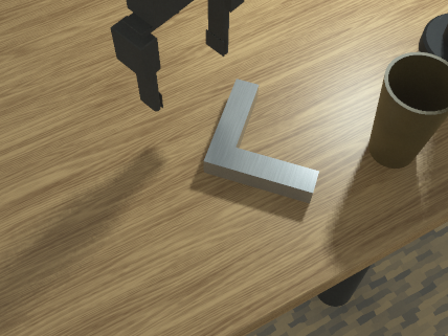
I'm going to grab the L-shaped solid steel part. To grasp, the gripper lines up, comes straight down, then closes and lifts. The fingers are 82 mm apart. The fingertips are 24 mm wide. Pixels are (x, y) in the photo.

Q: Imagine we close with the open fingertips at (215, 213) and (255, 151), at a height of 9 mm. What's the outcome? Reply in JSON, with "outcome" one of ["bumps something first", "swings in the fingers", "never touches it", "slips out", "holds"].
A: {"outcome": "holds"}
